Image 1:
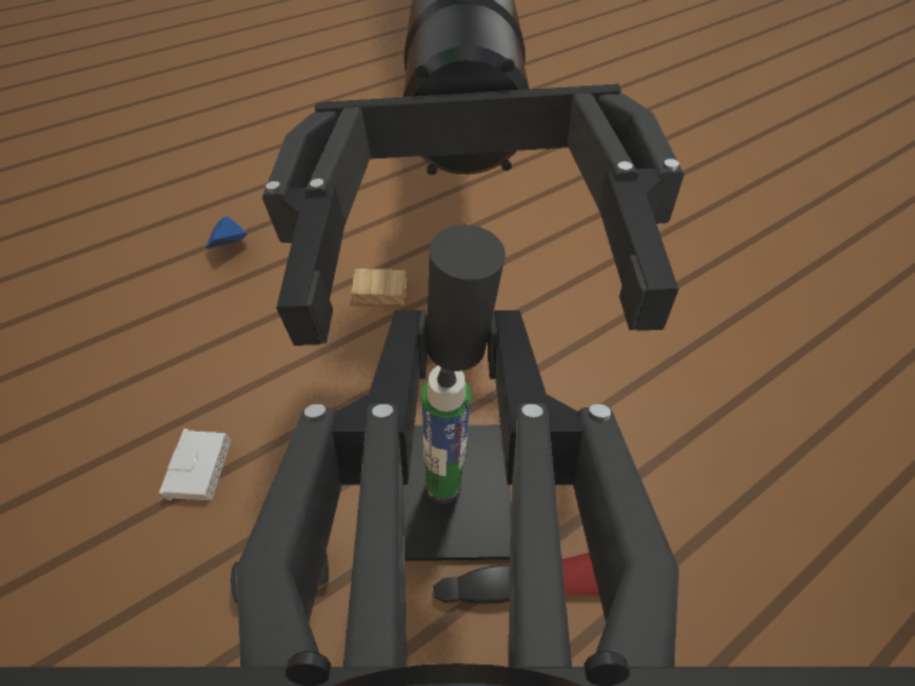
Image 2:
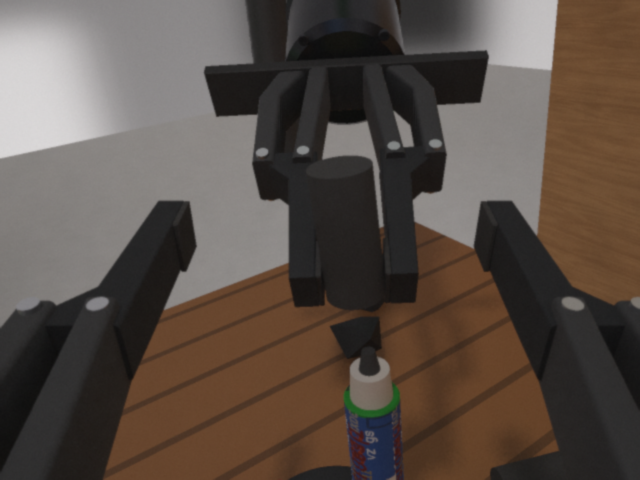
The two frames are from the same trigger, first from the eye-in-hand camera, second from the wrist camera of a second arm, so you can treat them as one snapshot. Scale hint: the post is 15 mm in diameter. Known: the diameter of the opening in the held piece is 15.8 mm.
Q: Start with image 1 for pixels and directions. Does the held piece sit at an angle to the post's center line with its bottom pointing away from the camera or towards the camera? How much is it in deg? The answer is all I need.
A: 0 deg
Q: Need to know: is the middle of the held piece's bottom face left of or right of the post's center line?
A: right
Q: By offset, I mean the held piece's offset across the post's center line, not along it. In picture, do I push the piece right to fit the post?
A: No
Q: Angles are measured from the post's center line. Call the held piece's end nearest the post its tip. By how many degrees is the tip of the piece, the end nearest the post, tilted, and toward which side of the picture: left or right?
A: 2° to the left
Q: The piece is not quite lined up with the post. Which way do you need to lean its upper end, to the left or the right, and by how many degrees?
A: To the left, 2°
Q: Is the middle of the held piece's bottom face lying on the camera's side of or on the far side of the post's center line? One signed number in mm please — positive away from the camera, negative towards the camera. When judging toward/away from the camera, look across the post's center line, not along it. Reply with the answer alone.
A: -3.8
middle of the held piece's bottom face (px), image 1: [455, 346]
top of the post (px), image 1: [447, 368]
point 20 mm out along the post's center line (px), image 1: [448, 336]
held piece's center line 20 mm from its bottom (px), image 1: [460, 307]
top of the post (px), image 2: [368, 350]
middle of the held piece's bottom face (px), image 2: [356, 293]
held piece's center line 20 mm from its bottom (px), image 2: [348, 238]
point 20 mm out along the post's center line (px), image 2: [364, 300]
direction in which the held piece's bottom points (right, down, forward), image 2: [0.13, 0.89, 0.44]
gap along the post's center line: 20.3 mm
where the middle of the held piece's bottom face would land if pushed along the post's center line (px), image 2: [360, 344]
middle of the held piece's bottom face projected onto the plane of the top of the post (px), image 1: [454, 378]
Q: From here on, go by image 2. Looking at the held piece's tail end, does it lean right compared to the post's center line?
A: no
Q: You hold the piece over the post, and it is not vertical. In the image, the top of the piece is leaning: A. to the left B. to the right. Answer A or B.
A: A
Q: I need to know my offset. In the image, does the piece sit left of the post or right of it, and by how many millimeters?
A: Left of it, 2.5 mm
